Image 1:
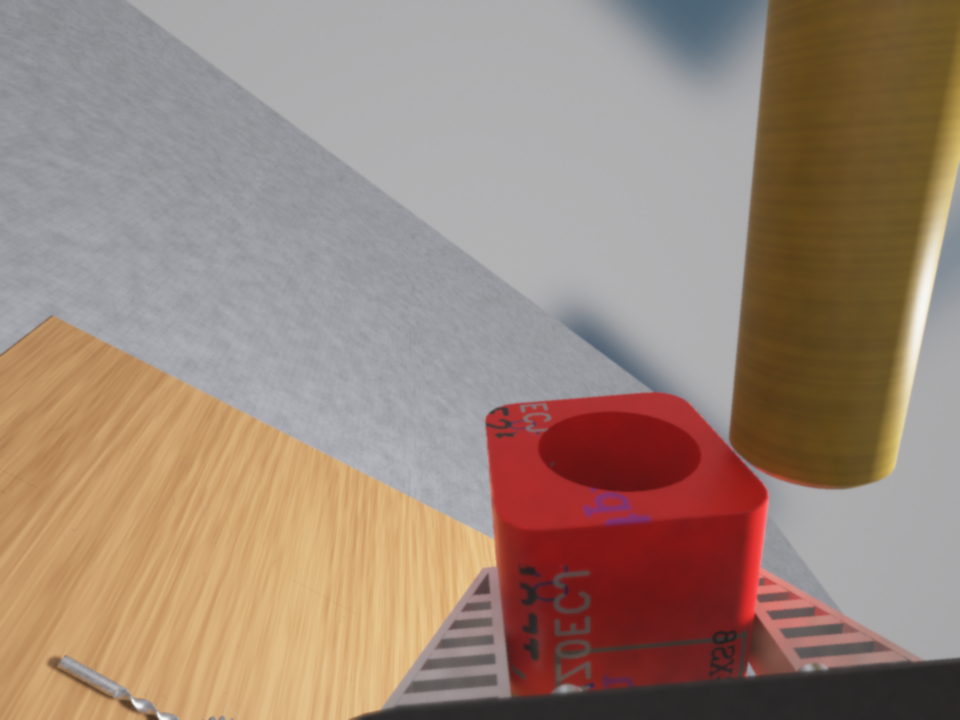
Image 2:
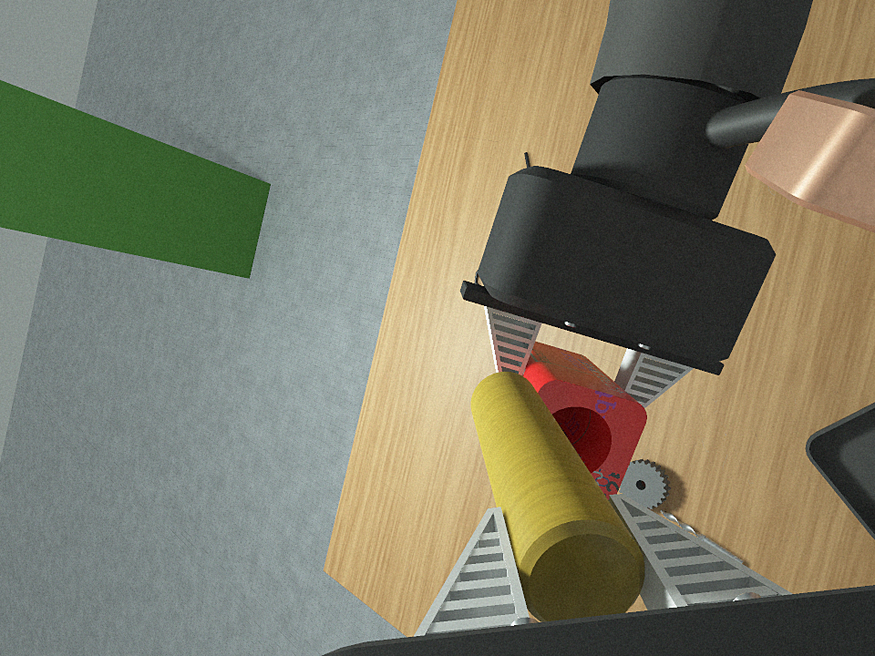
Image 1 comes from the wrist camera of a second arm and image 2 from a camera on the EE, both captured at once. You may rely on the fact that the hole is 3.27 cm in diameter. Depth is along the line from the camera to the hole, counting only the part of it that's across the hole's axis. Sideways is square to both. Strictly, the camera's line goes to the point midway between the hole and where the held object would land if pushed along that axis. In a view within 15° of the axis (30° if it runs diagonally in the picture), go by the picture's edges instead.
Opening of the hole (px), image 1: (616, 446)
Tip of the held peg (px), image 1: (805, 454)
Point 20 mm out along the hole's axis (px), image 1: (618, 356)
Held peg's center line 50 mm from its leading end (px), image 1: (844, 185)
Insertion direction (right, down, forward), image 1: [0.07, 0.94, 0.34]
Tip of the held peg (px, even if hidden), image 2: (503, 402)
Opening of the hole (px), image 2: (573, 443)
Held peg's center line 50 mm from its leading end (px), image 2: (529, 459)
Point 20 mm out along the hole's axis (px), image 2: (588, 466)
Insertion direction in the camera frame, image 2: [-0.03, -0.21, 0.98]
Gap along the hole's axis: 0.2 mm
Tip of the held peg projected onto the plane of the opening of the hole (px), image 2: (503, 401)
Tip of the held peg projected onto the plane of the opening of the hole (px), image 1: (805, 455)

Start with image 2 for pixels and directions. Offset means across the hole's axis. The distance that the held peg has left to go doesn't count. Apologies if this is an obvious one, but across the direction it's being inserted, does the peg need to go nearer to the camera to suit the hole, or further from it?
further

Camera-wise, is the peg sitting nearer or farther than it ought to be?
nearer
